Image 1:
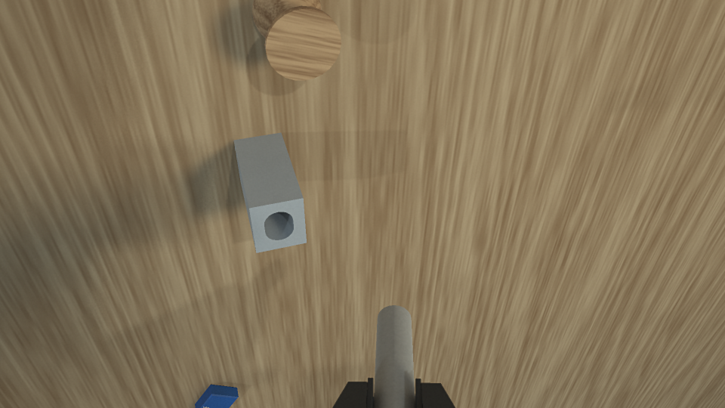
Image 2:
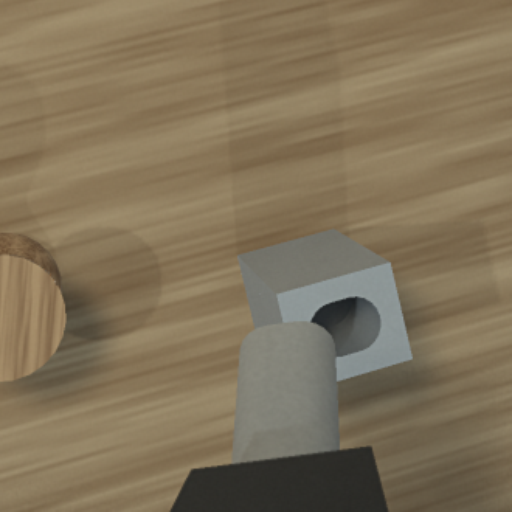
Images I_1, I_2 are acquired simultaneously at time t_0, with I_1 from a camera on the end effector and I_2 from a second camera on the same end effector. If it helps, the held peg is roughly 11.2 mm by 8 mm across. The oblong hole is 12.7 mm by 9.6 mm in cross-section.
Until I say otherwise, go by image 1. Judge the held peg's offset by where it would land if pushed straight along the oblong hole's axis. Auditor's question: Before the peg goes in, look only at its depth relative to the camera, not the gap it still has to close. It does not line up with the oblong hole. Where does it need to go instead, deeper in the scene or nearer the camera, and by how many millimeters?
Deeper in the scene, 16.5 mm
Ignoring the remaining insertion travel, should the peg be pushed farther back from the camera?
Yes.
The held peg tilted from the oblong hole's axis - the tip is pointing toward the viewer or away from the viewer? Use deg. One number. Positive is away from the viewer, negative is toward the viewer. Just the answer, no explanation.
21
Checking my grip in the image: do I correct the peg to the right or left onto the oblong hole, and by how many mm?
Left, 21.3 mm
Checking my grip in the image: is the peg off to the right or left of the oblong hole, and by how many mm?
Right, 21.3 mm
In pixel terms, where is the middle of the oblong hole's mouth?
[279, 226]
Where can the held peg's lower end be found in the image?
[394, 324]
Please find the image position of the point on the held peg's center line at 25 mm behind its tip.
[394, 402]
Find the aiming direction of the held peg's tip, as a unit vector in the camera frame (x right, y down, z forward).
[0.05, -0.41, 0.91]
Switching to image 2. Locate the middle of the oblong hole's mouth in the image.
[345, 327]
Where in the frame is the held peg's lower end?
[287, 351]
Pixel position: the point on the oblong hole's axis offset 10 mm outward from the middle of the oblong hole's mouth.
[361, 341]
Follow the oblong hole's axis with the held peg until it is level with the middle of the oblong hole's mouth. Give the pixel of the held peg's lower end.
[207, 258]
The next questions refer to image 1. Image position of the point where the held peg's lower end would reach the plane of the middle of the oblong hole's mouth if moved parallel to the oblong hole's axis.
[329, 169]
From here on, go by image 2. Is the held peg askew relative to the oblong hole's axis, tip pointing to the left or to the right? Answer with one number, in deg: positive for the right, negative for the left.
12
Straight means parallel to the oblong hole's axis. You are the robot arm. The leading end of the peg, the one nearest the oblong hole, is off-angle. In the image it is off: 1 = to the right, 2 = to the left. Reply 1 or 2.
1
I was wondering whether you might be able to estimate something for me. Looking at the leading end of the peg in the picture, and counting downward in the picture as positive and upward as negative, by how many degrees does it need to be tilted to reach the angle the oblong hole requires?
+23°
